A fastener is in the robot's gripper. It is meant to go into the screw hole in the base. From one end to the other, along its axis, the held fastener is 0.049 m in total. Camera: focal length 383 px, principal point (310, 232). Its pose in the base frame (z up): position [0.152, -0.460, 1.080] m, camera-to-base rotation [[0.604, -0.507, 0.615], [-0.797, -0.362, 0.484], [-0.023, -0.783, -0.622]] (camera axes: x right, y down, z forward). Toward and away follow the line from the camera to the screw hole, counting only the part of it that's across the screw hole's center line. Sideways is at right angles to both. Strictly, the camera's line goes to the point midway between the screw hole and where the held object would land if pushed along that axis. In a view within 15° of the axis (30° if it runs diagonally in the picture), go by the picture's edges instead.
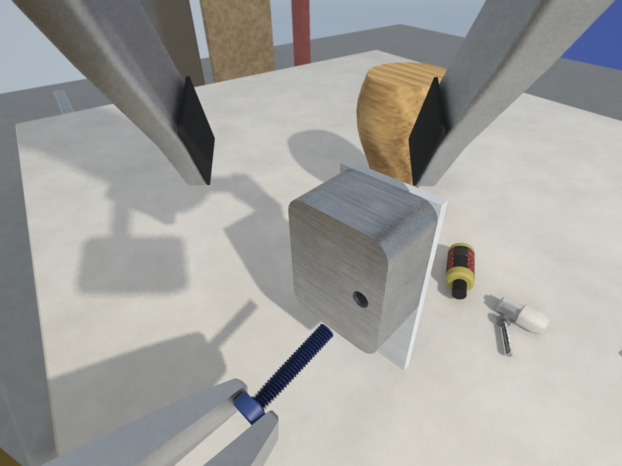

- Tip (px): (327, 329)
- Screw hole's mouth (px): (360, 299)
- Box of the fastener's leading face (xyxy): [320, 323, 333, 336]
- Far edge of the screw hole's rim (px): (356, 303)
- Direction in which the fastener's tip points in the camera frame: [0.68, -0.61, 0.41]
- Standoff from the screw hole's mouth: 23.5 mm
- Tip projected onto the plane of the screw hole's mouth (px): (360, 300)
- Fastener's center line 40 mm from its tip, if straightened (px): (258, 392)
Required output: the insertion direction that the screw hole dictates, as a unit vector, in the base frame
[0.99, -0.12, 0.00]
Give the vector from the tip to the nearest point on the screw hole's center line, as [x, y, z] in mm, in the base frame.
[0.0, 0.0, 0.5]
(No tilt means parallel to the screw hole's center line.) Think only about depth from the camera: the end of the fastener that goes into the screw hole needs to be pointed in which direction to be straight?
Away from the camera
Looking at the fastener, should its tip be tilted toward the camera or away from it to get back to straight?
away
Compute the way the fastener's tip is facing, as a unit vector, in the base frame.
[0.97, -0.13, 0.20]
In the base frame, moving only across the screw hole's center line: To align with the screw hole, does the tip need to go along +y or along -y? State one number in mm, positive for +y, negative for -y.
0.0
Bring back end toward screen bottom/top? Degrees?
Toward screen top, 5°
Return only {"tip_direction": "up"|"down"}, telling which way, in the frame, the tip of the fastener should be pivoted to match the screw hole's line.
{"tip_direction": "down"}
